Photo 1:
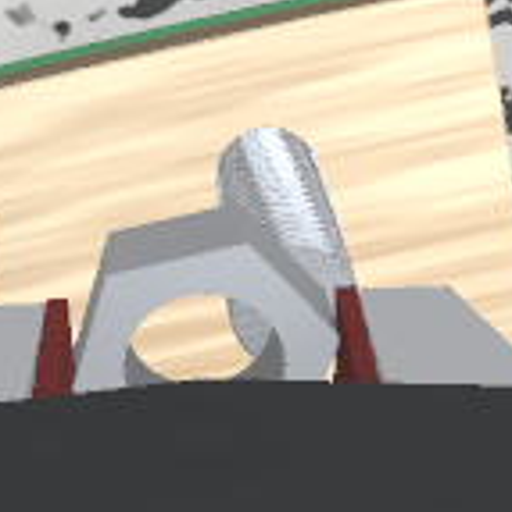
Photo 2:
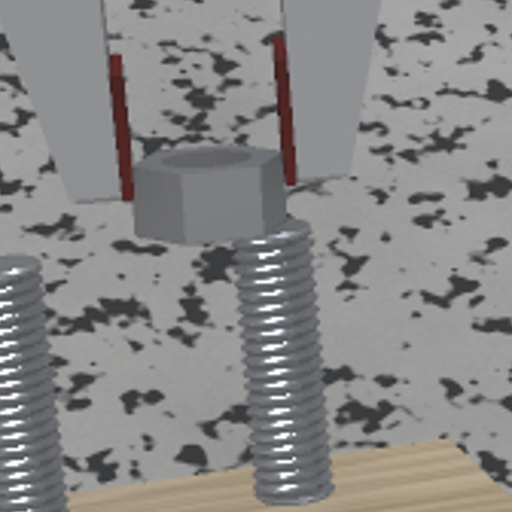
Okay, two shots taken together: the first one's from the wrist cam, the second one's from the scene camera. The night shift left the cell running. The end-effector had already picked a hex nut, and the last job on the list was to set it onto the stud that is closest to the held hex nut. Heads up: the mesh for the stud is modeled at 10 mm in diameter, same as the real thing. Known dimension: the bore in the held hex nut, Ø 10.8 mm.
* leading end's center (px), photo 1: [198, 317]
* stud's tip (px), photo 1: [295, 312]
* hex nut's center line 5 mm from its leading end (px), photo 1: [202, 346]
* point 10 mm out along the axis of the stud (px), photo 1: [308, 372]
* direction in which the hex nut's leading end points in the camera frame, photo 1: [-0.07, -0.39, 0.92]
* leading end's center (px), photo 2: [211, 229]
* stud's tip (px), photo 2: [270, 227]
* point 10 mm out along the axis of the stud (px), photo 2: [263, 144]
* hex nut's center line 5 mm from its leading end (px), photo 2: [208, 187]
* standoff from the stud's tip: 0 mm
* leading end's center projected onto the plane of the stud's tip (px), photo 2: [211, 232]
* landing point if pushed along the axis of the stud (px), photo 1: [198, 315]

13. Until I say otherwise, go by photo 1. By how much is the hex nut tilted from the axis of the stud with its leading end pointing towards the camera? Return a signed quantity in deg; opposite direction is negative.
0

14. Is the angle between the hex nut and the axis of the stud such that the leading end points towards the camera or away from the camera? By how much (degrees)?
0°
